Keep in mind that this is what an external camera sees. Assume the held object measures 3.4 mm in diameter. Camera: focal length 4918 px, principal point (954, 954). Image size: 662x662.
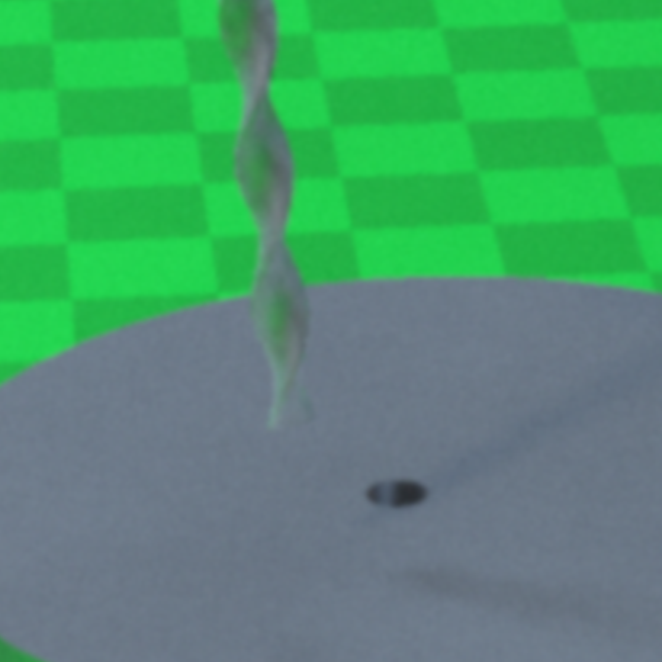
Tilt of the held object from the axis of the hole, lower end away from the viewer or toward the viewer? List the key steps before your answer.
Lower end at (292, 422)
20 mm back along its center line: (255, 92)
If it were straight, that would be at (277, 102)
The difference has a component of 12.6 px away from the viewer
At about 6.37 px/mm, that's 12.6 / 6.37 = 2.0 mm
Its rear end leans asin(2.0 / 20) = 6° that way, so its lower end points toward the viewer
So: Toward
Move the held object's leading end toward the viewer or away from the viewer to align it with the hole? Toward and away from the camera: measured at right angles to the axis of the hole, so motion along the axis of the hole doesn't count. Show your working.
Lower end at (292, 422), hole at (397, 493)
Gap along the axis ≈ 8.3 mm
Pushed straight in, it lands at (297, 547)
Its miss has a component of 51.3 px toward the viewer
Scale that way ≈ 7.21 px/mm
Offset = 51.3 / 7.21 = 7.1 mm
So: Away
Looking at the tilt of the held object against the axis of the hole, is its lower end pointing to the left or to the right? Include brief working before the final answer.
Lower end at (292, 422)
20 mm back along its center line: (255, 92)
If it were straight, that would be at (277, 102)
The difference has a component of 21.5 px to the left
At about 17.62 px/mm, that's 21.5 / 17.62 = 1.2 mm
Its rear end leans asin(1.2 / 20) = 3° that way, so its lower end points to the right
So: Right
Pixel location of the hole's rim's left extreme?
(365, 494)
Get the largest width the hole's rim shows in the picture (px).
63
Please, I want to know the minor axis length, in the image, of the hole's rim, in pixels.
27
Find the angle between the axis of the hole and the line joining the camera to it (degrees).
64
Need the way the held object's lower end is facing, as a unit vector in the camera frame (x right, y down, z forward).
[0.05, 0.90, 0.43]
